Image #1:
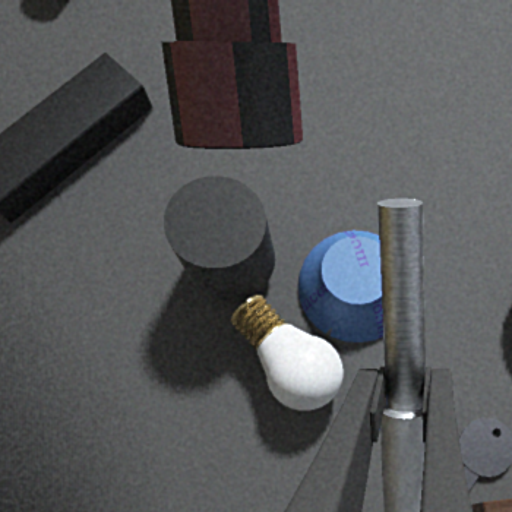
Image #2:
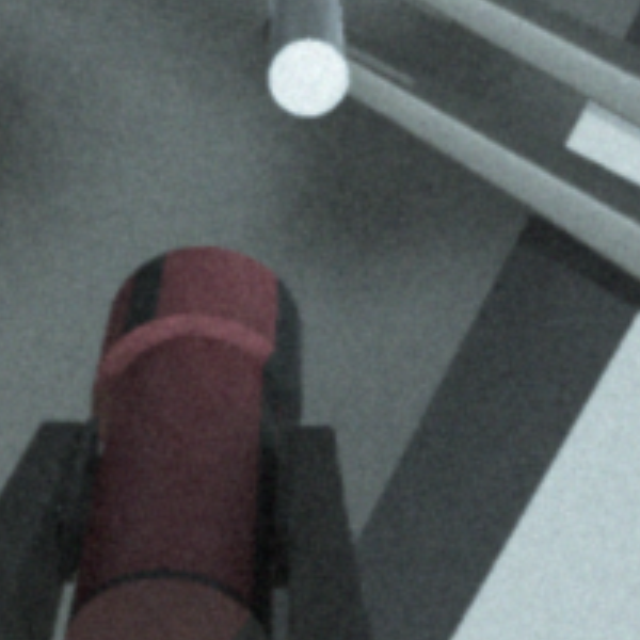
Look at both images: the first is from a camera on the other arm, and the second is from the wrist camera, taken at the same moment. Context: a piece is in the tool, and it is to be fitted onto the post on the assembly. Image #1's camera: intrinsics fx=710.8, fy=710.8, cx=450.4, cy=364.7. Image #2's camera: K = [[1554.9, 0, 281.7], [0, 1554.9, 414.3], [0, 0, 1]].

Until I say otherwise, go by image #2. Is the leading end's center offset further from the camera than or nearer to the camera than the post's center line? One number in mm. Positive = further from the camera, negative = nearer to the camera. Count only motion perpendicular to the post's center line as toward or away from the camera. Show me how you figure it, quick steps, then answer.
Image #2: leading end at (205, 333), post at (308, 78)
Image #1: leading end at (240, 142), post at (400, 202)
Let g be the gap along the axis, d the offset away from image #2's camera, and s the offset to the right in image #2
s ≈ -8.6 mm
In image #2 it looks 22.2 mm out along the axis: 0.35 g + 0.93 d + 0.08 s = 22.2
In image #1 it looks 8.9 mm out along the axis: 0.98 g - 0.08 d - 0.19 s = 8.9
Solving: g = 9.1 mm, d = 21.2 mm
Answer: +21.2
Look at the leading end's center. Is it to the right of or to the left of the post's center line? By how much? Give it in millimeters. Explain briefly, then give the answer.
Leading end at (205, 333), post at (308, 78)
Gap along the axis ≈ 9.1 mm
Pushed straight on, it lands at (209, 286)
Its miss has a component of 93.4 px to the left
Scale that way ≈ 10.81 px/mm
Offset = 93.4 / 10.81 = 8.6 mm
Answer: left, 8.6 mm
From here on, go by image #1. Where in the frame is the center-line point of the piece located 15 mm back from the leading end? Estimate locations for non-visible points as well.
(228, 28)
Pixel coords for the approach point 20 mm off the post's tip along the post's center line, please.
(396, 60)
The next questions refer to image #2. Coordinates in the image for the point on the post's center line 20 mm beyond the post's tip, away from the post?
(312, 168)
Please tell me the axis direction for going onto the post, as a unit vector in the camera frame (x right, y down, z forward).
[0.00, -0.54, 0.84]
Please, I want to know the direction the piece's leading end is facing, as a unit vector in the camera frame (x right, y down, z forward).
[0.01, -0.52, 0.85]
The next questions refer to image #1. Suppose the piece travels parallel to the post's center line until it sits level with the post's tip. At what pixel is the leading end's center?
(248, 205)
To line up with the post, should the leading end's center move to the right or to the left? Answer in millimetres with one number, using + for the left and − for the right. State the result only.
-22.7
